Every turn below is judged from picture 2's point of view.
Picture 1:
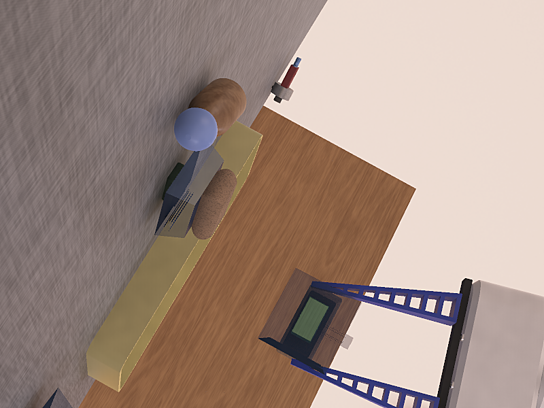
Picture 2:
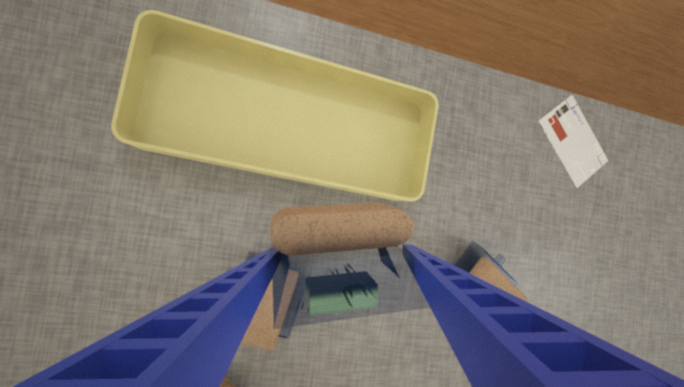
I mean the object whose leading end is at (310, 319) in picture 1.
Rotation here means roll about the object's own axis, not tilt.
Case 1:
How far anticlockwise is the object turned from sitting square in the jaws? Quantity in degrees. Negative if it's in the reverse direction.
13
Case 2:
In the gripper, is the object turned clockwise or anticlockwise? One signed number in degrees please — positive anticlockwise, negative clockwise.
13
